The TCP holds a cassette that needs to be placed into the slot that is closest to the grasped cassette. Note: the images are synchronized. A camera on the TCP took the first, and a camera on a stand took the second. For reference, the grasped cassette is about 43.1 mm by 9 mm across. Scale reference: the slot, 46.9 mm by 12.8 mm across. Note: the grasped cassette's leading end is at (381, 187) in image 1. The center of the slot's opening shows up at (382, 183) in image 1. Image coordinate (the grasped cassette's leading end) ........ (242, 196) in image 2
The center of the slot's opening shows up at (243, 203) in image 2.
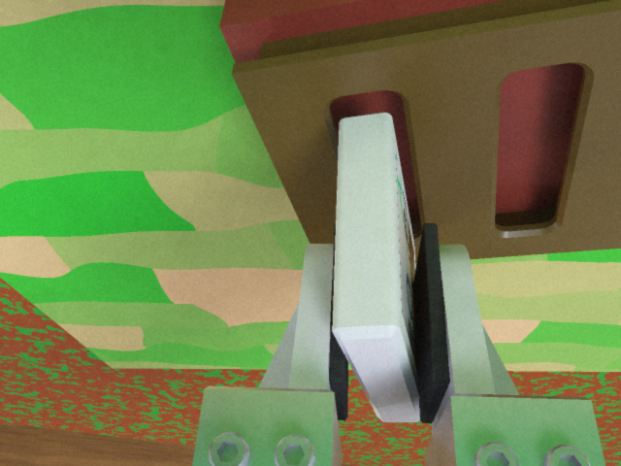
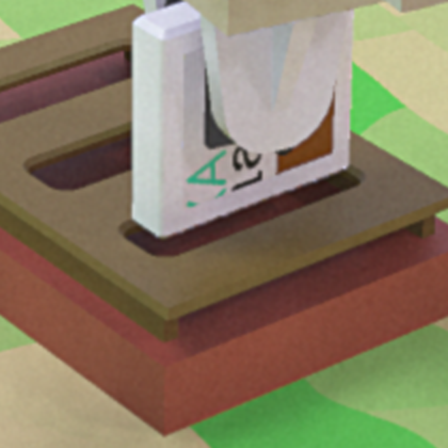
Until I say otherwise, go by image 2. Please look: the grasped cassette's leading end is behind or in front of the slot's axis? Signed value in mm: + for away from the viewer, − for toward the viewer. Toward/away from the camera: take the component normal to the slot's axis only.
0
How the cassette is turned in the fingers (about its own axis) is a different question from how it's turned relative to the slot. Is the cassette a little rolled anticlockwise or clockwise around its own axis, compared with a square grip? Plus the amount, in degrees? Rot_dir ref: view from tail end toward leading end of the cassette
10° anticlockwise
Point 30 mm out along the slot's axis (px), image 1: (384, 321)
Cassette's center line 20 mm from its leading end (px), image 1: (383, 276)
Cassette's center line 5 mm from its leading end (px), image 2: (242, 171)
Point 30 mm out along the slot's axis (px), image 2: (247, 51)
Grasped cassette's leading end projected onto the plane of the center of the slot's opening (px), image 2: (241, 203)
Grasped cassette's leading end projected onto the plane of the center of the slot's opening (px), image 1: (381, 182)
